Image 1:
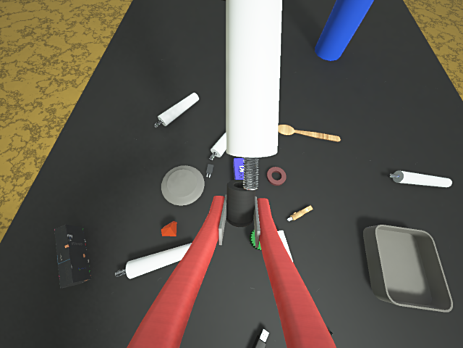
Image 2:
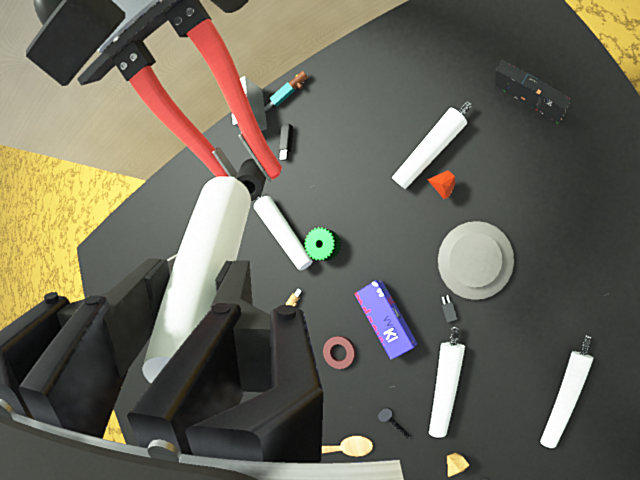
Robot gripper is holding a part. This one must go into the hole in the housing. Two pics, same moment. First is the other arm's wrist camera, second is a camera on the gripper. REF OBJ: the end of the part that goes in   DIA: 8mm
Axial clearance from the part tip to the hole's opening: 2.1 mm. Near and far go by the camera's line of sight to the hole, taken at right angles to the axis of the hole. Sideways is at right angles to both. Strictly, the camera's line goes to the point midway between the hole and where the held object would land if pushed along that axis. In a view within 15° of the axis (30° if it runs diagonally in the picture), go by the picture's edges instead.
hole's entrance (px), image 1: (241, 184)
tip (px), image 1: (250, 187)
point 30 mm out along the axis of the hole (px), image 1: (244, 131)
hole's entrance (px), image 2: (247, 188)
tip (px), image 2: (231, 183)
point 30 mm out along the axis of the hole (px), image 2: (237, 216)
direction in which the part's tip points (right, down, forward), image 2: [-0.07, -0.56, 0.83]
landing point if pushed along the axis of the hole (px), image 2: (232, 181)
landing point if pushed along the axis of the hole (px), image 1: (250, 190)
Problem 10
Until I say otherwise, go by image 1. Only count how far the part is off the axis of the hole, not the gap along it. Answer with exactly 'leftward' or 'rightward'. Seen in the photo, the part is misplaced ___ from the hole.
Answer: rightward
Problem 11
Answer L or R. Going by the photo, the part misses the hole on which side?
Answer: R
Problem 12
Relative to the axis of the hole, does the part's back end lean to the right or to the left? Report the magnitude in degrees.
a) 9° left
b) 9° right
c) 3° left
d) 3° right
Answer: c
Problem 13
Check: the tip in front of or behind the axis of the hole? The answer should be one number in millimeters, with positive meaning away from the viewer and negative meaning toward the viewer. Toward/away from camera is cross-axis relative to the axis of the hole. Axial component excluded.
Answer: -7.4
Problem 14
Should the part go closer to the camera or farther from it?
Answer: Farther
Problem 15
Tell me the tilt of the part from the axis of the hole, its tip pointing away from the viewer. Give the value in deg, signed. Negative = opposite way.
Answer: -1
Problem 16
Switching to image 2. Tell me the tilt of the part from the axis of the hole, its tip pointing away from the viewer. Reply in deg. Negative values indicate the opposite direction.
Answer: 1
